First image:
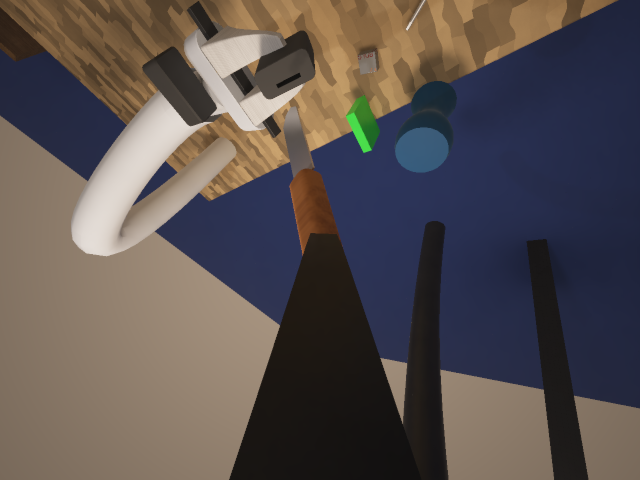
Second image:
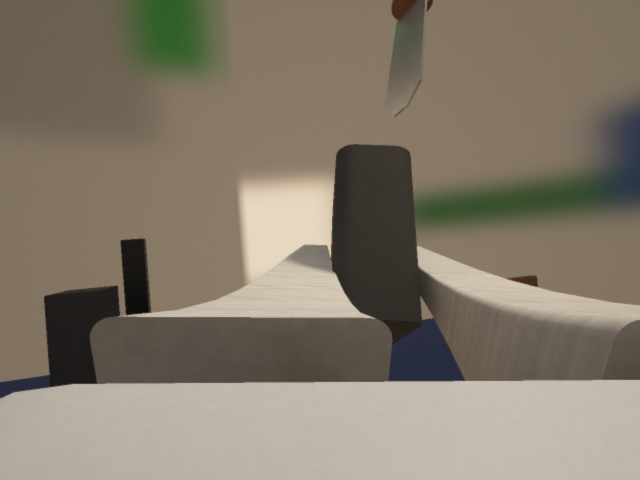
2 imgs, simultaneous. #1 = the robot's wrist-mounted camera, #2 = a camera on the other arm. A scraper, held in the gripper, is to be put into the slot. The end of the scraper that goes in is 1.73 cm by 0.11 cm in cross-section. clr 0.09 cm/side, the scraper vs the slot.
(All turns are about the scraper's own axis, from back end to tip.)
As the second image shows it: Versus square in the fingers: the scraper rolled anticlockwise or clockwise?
Anticlockwise
